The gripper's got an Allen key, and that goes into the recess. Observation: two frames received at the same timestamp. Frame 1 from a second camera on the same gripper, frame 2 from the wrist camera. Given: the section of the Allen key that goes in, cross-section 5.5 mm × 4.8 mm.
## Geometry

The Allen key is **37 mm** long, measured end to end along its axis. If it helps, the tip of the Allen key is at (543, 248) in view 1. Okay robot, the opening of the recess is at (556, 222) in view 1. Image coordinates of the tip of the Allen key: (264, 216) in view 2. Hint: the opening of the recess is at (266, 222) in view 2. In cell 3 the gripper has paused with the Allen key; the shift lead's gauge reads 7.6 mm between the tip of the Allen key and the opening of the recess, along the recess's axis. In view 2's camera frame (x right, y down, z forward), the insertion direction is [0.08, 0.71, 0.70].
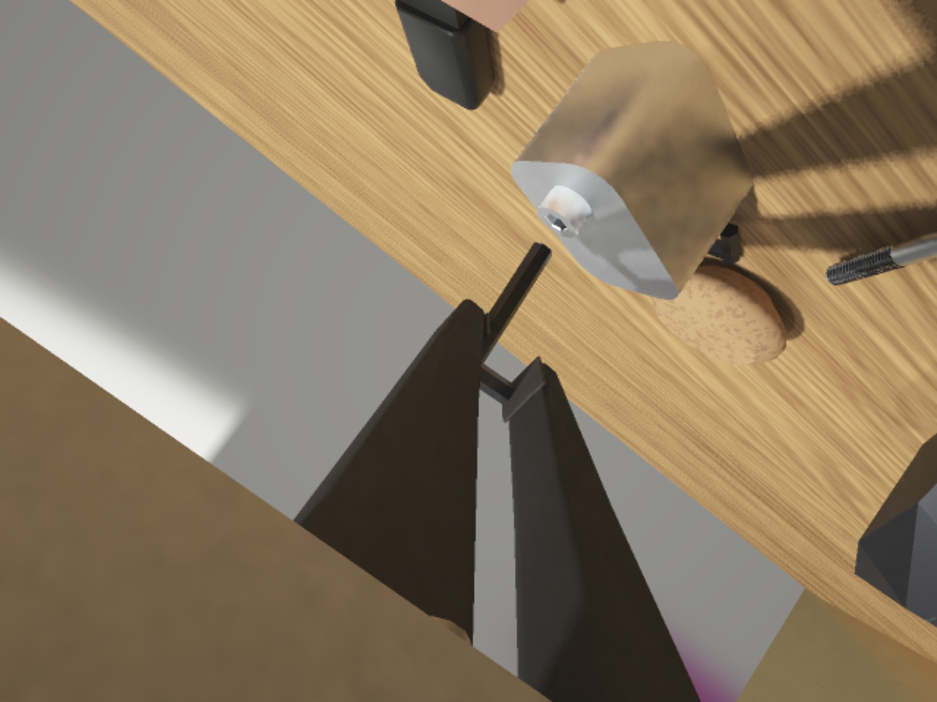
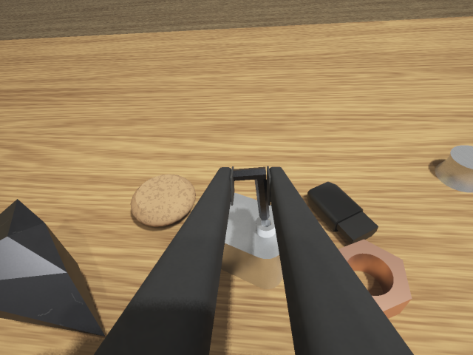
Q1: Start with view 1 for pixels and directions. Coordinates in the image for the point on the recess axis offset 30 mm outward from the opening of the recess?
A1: (485, 320)

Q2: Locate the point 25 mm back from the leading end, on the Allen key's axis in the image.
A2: (488, 334)

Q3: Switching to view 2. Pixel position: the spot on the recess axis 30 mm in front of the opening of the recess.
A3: (265, 185)

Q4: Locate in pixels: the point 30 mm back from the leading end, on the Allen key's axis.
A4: (260, 179)

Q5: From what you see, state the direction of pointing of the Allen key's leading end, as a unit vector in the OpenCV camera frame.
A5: [0.13, 0.67, 0.73]

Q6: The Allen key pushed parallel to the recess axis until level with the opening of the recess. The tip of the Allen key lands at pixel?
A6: (264, 225)

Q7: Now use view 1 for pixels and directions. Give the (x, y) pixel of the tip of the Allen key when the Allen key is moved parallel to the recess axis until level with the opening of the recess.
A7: (561, 223)

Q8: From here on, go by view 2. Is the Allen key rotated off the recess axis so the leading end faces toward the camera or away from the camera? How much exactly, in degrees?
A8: Away, 3°

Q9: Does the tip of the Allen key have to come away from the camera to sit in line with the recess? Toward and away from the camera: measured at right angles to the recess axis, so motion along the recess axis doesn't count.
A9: Yes

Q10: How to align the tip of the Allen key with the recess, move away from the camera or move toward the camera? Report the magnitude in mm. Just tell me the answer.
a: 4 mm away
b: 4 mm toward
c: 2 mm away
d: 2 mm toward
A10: c
